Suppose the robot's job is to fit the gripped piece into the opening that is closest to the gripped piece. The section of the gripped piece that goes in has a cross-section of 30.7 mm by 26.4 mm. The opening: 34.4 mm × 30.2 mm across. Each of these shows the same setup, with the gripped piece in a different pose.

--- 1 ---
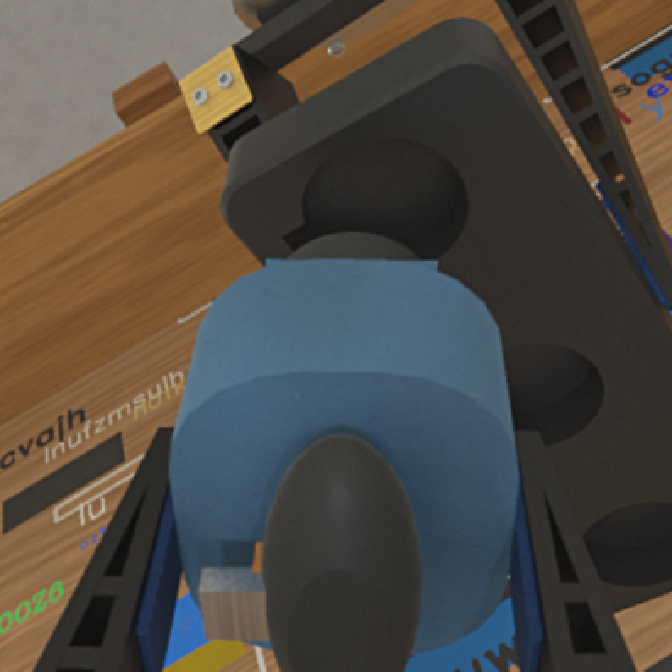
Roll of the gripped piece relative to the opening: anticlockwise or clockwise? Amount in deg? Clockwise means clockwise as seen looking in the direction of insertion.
33° clockwise
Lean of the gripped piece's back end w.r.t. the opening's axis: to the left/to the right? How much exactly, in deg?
2° left
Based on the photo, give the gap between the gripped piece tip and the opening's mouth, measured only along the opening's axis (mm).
27.8

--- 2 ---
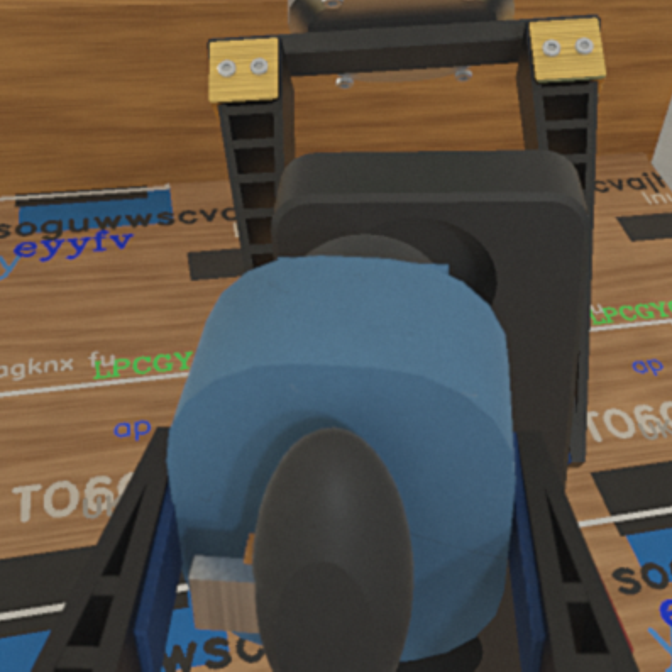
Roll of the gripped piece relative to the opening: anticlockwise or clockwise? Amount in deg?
2° clockwise
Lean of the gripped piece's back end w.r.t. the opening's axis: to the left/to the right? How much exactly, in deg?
2° left
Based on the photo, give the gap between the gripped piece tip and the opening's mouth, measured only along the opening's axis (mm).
27.1

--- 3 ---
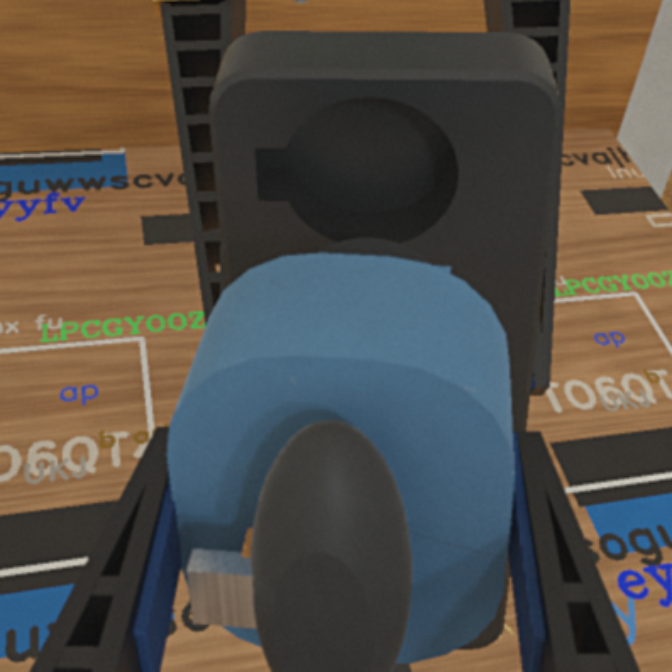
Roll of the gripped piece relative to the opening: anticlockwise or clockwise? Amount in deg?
0°
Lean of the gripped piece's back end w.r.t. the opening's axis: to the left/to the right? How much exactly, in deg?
4° left
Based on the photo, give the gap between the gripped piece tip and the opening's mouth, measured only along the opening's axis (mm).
21.8

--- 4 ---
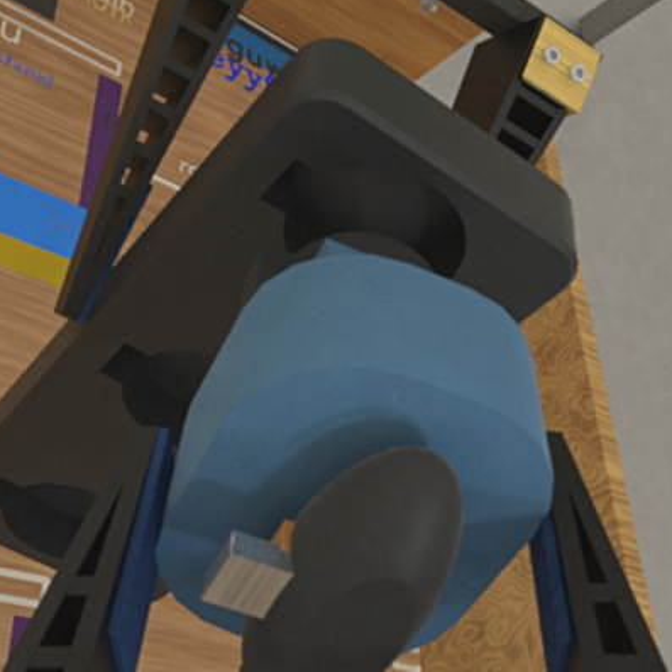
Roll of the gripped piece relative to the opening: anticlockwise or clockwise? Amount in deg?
11° anticlockwise
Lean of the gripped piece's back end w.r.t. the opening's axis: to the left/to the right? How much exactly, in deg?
4° right
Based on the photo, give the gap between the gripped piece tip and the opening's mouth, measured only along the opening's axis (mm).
11.8

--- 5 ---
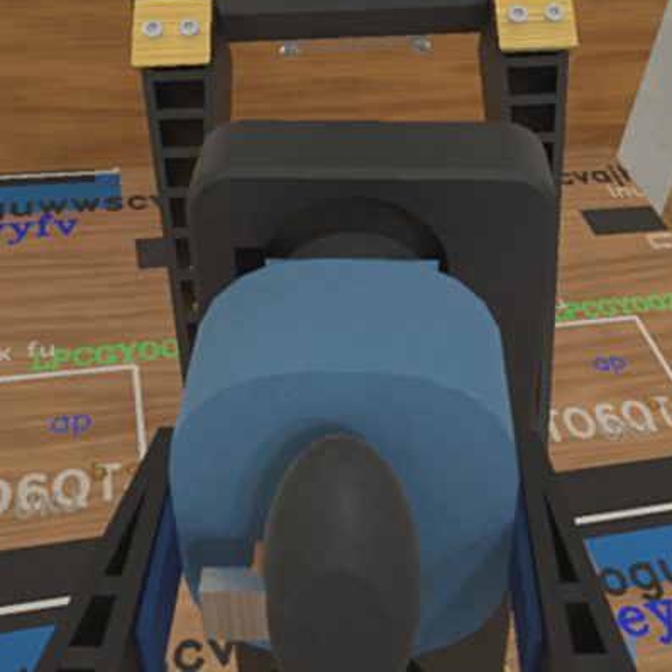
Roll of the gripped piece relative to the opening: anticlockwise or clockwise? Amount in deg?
0°
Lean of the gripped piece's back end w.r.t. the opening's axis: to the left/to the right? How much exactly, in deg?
0°
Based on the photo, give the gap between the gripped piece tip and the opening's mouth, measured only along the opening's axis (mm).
5.8
